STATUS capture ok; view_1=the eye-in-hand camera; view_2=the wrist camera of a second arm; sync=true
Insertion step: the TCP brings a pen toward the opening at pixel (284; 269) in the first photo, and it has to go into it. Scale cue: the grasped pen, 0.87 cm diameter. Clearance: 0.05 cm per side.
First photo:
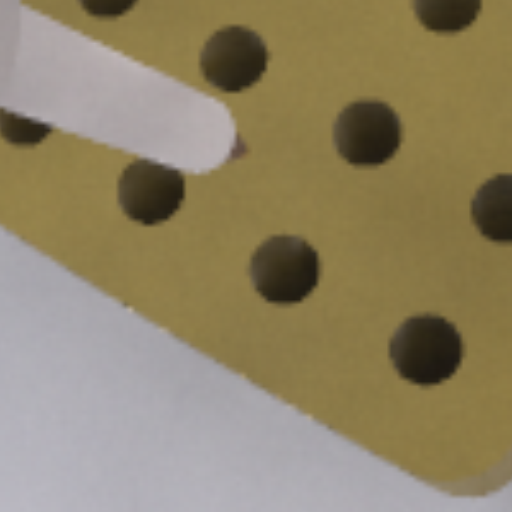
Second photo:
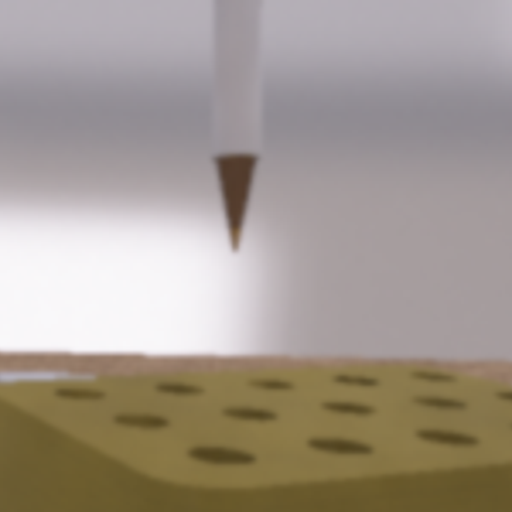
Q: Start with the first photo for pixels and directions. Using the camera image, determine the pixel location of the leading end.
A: (247,153)

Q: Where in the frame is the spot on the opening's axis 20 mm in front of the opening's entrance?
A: (258,239)

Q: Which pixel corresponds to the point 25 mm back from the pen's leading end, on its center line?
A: (174,124)

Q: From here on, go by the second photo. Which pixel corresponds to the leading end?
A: (235,252)

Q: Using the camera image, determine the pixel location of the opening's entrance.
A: (179,389)

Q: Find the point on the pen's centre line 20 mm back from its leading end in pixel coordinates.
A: (236,145)

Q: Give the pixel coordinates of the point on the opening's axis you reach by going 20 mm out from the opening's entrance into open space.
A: (186,287)

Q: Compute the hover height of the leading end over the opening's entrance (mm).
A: 27.3

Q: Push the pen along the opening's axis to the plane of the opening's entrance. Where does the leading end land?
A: (223,396)

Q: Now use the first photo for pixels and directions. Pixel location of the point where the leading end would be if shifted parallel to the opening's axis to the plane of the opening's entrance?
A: (283,203)

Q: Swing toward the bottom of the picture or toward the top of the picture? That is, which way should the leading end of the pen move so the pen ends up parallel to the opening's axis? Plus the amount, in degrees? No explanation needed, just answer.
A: 7.5° down

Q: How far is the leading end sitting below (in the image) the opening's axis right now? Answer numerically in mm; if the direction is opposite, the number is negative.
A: -9.1
